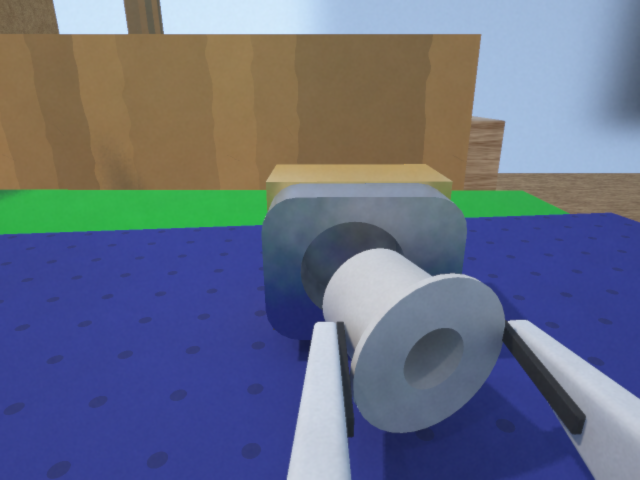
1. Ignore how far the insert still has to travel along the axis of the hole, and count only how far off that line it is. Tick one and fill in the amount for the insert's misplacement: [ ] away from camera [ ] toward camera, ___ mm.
Away from camera, 3.6 mm
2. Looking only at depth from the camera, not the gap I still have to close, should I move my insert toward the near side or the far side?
Toward the near side.
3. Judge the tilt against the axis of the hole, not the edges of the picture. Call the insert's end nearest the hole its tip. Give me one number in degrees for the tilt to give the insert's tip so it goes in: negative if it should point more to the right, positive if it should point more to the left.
-20°
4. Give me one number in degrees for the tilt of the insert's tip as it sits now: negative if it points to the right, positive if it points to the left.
+20°
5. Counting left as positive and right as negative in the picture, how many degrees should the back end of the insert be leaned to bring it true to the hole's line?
20°
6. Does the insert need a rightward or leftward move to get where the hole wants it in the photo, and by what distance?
Leftward, 3.7 mm
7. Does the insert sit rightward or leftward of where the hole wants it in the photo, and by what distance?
Rightward, 3.7 mm
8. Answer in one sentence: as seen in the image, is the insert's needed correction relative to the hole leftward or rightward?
Its needed correction is leftward.
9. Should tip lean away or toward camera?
away
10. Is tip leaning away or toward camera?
toward
